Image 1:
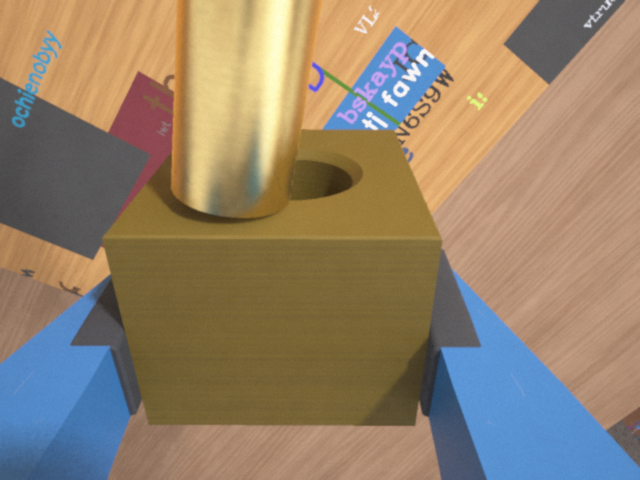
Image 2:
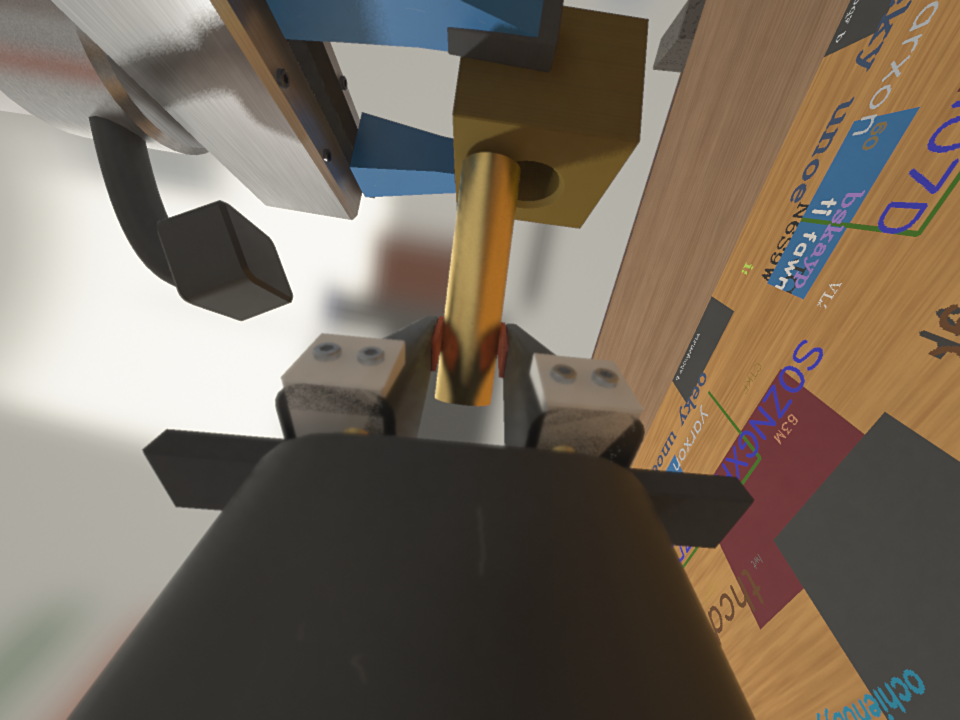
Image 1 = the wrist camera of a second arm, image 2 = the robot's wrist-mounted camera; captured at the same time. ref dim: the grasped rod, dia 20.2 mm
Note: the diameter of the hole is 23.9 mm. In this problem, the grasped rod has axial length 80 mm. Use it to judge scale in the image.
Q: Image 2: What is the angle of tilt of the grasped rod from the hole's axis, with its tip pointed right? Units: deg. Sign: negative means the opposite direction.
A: 0
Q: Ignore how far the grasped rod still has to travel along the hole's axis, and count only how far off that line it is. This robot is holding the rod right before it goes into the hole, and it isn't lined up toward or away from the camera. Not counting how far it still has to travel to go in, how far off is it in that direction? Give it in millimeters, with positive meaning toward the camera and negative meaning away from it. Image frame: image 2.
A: +10.5 mm
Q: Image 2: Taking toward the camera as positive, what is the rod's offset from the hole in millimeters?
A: 10.5 mm
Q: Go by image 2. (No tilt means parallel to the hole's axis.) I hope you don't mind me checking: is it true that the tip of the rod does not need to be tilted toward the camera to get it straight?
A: Yes
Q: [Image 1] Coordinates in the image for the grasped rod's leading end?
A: [232, 189]
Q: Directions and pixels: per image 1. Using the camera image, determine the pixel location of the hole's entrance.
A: [293, 171]
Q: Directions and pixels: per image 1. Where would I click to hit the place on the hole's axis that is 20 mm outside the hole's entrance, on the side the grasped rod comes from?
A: [290, 66]
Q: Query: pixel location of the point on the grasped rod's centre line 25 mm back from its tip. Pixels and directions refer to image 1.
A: [247, 36]
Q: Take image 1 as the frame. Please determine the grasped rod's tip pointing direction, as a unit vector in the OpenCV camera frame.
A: [-0.18, 0.86, 0.48]
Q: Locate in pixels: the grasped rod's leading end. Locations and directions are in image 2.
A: [491, 169]
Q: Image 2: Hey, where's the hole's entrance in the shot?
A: [526, 187]
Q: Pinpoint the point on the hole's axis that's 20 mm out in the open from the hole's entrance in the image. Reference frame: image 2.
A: [520, 237]
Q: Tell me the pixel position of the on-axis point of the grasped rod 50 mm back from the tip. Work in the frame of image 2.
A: [473, 314]
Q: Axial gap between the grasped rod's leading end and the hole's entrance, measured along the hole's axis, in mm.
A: 1.9 mm
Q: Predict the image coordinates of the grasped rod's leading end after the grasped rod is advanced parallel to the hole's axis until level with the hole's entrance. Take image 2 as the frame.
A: [492, 164]
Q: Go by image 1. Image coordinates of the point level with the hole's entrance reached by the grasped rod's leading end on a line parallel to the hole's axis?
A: [233, 200]
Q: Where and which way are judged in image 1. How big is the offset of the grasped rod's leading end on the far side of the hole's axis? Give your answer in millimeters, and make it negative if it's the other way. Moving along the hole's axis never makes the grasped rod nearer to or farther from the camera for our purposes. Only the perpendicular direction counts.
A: -12.5
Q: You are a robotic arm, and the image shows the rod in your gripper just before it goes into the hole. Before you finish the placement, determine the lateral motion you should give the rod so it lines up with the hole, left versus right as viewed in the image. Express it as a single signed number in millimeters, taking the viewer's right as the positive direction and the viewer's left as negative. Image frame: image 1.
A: +11.4 mm
